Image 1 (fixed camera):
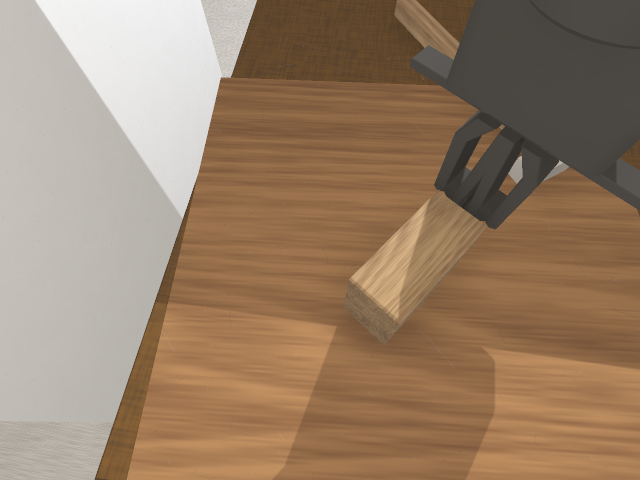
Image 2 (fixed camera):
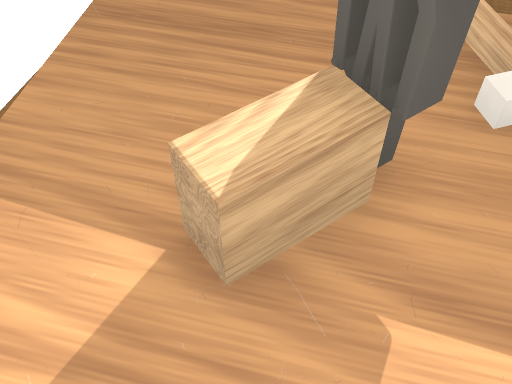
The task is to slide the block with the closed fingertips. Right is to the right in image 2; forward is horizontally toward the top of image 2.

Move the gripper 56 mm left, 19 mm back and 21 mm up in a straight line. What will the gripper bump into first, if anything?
The block
